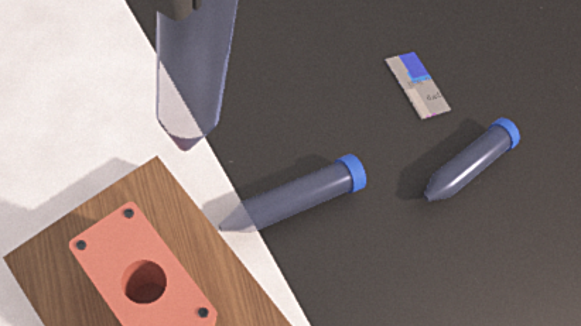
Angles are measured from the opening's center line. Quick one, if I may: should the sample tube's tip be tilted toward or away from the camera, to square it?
Away
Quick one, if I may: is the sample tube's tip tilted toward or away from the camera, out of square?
Toward
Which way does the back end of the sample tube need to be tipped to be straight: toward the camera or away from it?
The back end needs to be tipped toward the camera.
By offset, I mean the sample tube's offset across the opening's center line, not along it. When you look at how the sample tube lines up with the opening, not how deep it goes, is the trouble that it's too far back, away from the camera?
Yes
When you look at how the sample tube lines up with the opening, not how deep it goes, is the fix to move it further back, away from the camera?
No
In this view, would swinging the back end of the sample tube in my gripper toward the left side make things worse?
No
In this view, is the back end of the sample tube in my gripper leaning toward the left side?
No
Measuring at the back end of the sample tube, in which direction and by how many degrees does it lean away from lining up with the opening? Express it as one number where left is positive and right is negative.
-4.0°
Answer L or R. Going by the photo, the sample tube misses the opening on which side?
R
